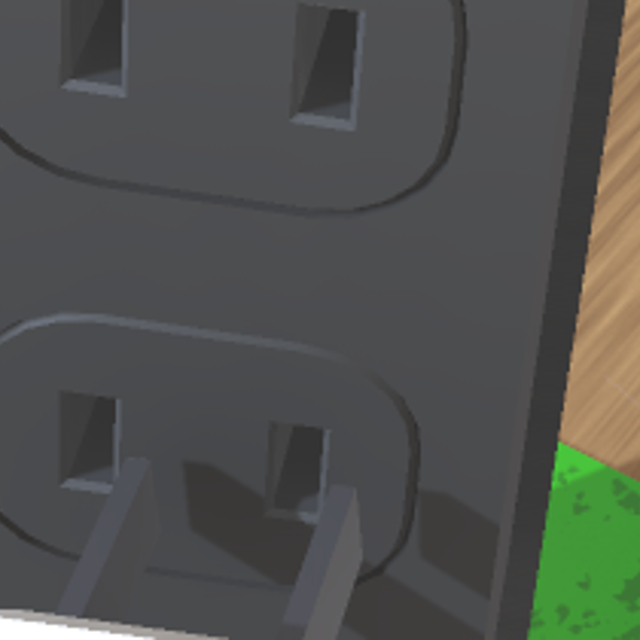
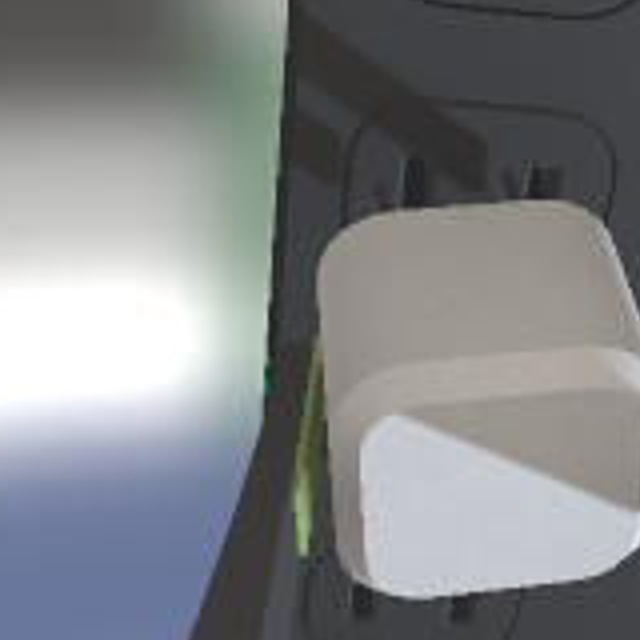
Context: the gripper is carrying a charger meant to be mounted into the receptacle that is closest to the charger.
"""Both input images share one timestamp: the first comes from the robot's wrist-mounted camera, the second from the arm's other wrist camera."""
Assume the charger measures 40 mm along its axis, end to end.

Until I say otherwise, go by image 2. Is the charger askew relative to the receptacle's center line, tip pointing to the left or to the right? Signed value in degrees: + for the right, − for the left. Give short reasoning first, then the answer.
Tip at [442, 199]
30 mm back along its center line: [484, 404]
If it were straight, that would be at [451, 412]
The difference has a component of 33.8 px to the right
At about 12.08 px/mm, that's 33.8 / 12.08 = 2.8 mm
Its rear end leans asin(2.8 / 30) = 5° that way, so its tip points to the left
So: -5

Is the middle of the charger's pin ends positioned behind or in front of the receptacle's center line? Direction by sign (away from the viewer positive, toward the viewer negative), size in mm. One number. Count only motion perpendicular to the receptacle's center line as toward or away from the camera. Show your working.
Image 2: tip at [442, 199], receptacle at [478, 195]
Image 1: tip at [247, 503], receptacle at [192, 458]
Let g be the gap along the axis, d the offset away from image 2's camera, and s the offset to the right in image 2
s ≈ -3.7 mm
In image 2 it looks 0.2 mm out along the axis: 0.59 g + 0.81 d + 0.02 s = 0.2
In image 1 it looks 1.7 mm out along the axis: 0.76 g - 0.61 d + 0.22 s = 1.7
Solving: g = 2.3 mm, d = -1.3 mm
So: -1.3

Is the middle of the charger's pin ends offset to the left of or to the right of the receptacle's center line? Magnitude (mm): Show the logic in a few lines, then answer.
Tip at [442, 199], receptacle at [478, 195]
Gap along the axis ≈ 2.2 mm
Pushed straight in, it lands at [442, 187]
Its miss has a component of 36.1 px to the left
Scale that way ≈ 9.82 px/mm
Offset = 36.1 / 9.82 = 3.7 mm
So: Left, 3.7 mm

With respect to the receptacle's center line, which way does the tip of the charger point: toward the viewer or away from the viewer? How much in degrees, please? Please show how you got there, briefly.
Tip at [442, 199]
30 mm back along its center line: [484, 404]
If it were straight, that would be at [451, 412]
The difference has a component of 4.3 px toward the viewer
At about 8.75 px/mm, that's 4.3 / 8.75 = 0.5 mm
Its rear end leans asin(0.5 / 30) = 1° that way, so its tip points away from the viewer
So: Away, 1 degree

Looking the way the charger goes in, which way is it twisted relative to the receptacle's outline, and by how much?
Counterclockwise, 7°

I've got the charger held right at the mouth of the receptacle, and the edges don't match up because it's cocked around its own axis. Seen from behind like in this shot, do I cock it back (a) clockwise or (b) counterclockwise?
a

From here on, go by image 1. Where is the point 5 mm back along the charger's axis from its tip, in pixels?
[220, 570]

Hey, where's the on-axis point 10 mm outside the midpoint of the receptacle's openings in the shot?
[151, 592]

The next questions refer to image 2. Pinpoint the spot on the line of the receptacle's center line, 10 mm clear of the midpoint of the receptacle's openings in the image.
[483, 255]

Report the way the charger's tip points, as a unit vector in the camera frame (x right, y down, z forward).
[-0.16, -0.54, 0.82]

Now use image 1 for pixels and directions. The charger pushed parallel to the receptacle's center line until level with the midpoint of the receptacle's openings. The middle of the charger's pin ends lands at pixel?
[255, 475]

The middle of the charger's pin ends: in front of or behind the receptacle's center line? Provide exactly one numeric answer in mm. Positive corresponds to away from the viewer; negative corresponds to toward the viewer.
0.0

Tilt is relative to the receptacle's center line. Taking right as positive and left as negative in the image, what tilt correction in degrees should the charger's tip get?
-5°

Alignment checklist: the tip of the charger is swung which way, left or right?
right
